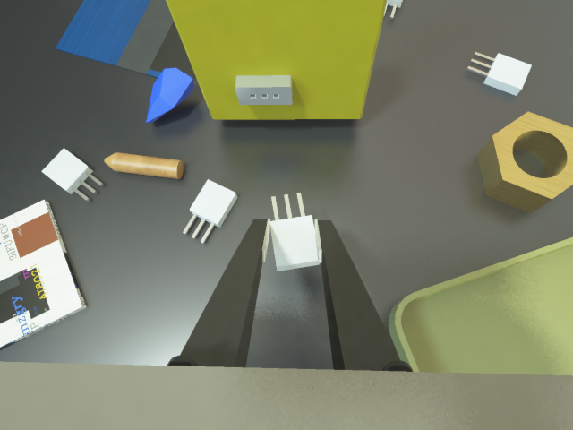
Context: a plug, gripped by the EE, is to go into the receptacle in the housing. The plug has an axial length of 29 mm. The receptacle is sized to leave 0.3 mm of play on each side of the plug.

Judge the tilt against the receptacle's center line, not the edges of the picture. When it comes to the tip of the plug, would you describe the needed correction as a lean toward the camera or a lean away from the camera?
Toward
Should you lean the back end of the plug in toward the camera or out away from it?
away
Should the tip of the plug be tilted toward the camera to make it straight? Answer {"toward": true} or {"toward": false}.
{"toward": true}
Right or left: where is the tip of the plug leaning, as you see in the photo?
left
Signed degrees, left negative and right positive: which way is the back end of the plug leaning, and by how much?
+10°
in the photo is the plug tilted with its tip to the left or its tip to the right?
left
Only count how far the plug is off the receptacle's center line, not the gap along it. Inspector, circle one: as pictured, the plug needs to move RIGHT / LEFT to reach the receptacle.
Left
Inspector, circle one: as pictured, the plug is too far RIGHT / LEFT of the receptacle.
Right
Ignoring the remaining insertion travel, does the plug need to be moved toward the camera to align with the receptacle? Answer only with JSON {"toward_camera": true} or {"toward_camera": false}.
{"toward_camera": false}
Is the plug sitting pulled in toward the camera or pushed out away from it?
Pulled in toward the camera, 4.1 mm.
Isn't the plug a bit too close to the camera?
Yes
